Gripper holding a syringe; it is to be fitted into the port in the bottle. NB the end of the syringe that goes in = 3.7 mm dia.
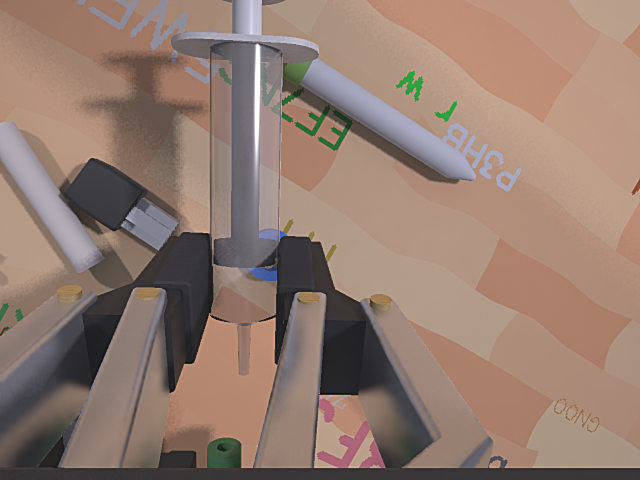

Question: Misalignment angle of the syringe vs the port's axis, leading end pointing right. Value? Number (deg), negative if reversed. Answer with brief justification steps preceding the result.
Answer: Leading end at (243, 373)
50 mm back along its center line: (245, 194)
If it were straight, that would be at (247, 195)
The difference has a component of 1.9 px left
At about 3.82 px/mm, that's 1.9 / 3.82 = 0.5 mm
Its tail end leans asin(0.5 / 50) = 1° that way, so its leading end points right
Answer: 1
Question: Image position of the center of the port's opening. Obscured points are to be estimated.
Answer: (224, 446)
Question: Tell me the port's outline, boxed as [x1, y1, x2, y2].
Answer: [216, 442, 232, 451]
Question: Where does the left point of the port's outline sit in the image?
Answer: (216, 447)
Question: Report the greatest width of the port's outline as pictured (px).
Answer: 15 px
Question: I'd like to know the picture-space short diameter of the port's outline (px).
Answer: 9 px
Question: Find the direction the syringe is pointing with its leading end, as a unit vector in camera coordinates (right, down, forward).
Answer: [-0.03, 0.99, 0.14]
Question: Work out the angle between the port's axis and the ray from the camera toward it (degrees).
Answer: 57°
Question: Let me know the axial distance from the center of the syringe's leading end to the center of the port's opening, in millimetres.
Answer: 23.0 mm
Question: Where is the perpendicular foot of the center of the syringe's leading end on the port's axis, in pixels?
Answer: (225, 372)
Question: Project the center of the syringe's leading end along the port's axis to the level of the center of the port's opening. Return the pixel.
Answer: (242, 447)
